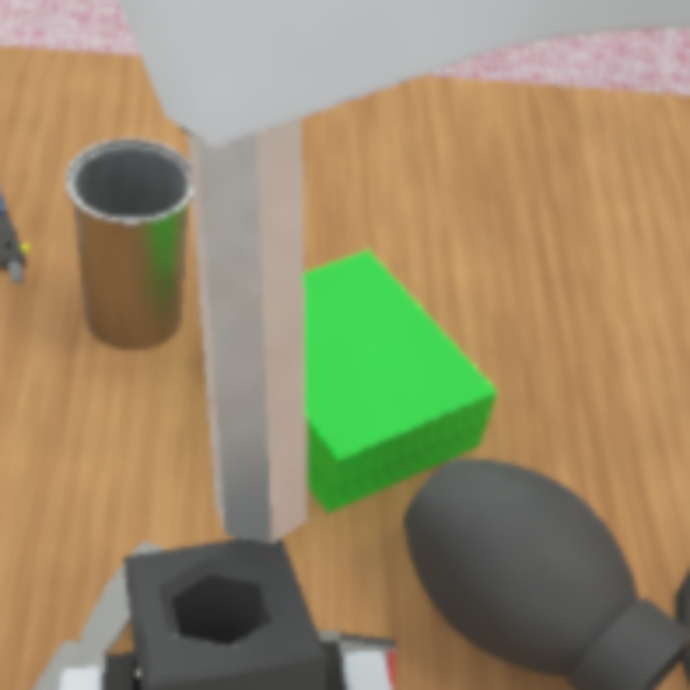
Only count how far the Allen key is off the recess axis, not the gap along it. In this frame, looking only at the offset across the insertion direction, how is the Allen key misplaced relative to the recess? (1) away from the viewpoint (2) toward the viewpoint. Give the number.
1

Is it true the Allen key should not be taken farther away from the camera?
Yes

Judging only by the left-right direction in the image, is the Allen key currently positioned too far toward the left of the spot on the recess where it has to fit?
No

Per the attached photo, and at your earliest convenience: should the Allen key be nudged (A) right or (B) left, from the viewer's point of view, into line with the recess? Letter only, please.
B

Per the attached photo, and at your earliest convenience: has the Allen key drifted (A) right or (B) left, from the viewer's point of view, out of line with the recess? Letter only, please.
A
